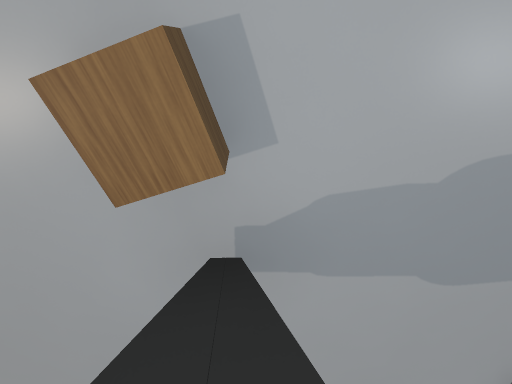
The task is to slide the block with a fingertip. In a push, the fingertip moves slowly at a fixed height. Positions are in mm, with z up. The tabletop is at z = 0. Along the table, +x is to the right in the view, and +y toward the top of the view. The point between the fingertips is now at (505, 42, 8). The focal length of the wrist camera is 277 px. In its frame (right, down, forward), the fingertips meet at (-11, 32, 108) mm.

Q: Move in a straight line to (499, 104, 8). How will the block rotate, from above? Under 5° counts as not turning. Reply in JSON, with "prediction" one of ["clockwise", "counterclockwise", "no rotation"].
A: {"prediction": "counterclockwise"}

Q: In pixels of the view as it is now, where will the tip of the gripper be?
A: (193, 113)

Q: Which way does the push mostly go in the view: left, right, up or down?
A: up

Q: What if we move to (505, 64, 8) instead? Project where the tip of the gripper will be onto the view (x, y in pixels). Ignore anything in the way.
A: (224, 228)
